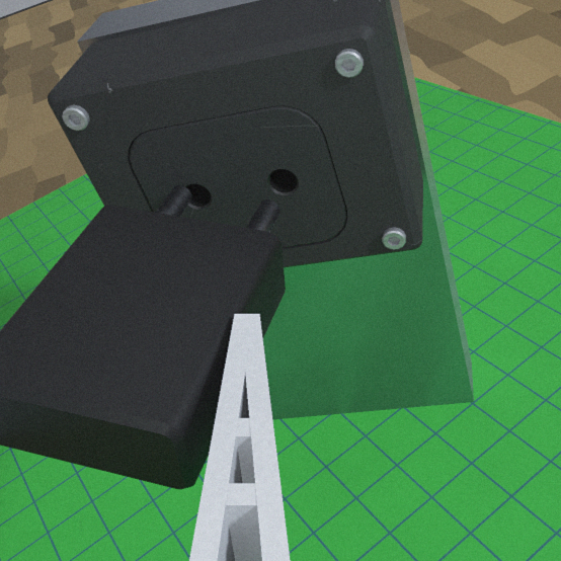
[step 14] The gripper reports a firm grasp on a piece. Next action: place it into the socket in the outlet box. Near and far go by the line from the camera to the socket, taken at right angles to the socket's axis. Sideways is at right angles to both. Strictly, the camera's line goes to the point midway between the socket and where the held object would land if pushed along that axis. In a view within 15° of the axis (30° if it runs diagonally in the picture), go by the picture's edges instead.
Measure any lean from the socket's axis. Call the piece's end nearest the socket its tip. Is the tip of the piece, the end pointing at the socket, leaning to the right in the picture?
Yes

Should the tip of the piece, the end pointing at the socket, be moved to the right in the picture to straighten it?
No

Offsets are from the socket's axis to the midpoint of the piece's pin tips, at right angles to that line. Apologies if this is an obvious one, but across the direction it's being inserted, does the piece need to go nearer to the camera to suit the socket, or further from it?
nearer

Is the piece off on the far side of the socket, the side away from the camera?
Yes

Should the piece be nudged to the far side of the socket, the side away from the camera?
No

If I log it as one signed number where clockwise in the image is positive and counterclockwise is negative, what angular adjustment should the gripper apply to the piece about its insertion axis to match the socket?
-14.2°

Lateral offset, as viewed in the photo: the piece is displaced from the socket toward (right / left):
Left

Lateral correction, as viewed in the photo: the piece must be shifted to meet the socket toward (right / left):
Right

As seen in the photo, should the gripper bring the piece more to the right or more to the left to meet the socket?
It should bring it more to the right.

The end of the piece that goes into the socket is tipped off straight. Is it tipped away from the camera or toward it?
toward

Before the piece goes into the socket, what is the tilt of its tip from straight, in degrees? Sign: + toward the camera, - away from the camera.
+5.9°

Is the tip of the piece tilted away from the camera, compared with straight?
No
